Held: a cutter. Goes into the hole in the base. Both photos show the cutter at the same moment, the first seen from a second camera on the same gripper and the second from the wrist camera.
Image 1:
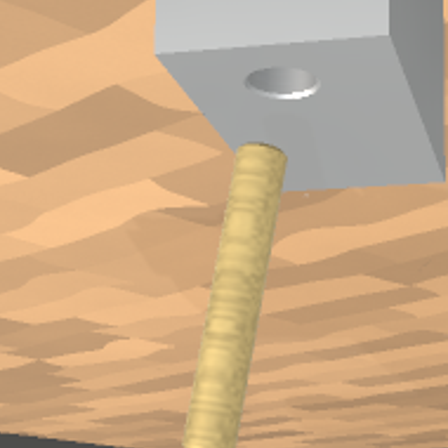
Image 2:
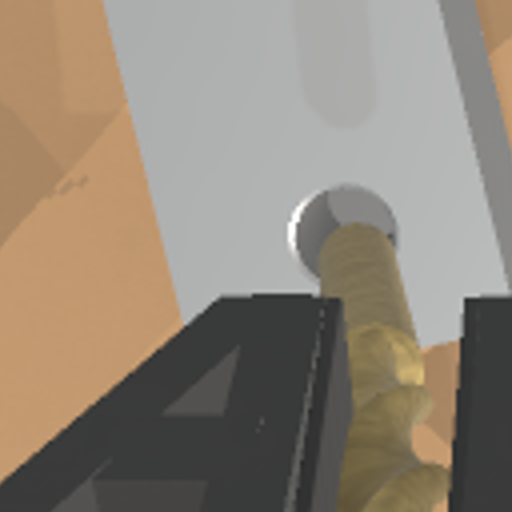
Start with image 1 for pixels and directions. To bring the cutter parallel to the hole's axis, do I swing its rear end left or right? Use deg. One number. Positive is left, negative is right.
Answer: -8.7
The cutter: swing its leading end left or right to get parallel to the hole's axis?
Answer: left
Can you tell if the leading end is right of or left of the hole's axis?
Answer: left
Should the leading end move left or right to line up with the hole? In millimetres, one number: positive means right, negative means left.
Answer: 1.9
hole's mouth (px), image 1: (282, 83)
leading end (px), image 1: (263, 149)
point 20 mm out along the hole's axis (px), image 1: (278, 261)
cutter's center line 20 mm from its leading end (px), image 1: (230, 330)
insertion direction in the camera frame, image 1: [0.01, -0.98, 0.20]
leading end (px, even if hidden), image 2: (356, 259)
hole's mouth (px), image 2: (343, 237)
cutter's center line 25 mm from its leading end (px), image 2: (369, 340)
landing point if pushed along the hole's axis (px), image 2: (369, 237)
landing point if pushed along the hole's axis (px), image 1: (264, 83)
